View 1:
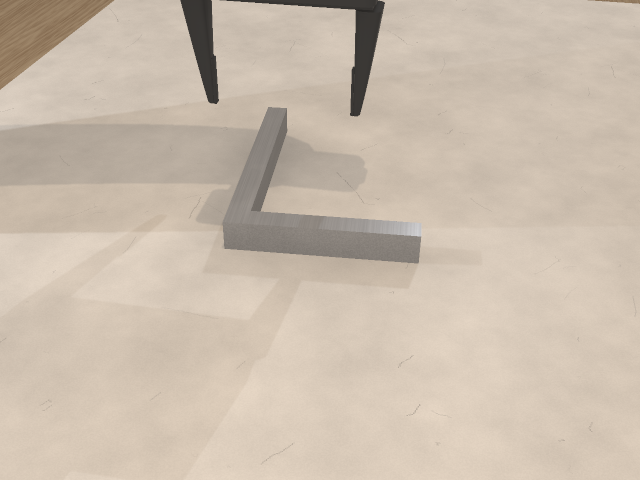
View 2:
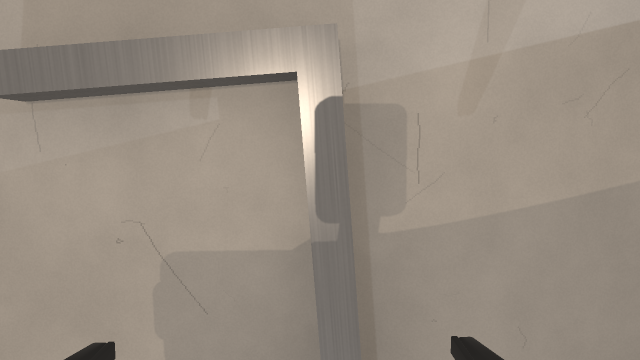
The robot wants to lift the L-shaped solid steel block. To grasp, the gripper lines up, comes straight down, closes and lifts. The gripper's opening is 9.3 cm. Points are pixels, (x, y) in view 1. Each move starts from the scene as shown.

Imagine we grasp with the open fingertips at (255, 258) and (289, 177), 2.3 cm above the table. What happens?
The fingers miss it, and close on air.

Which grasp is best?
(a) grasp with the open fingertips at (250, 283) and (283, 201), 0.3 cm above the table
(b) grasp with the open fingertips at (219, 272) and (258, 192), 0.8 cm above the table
(a)
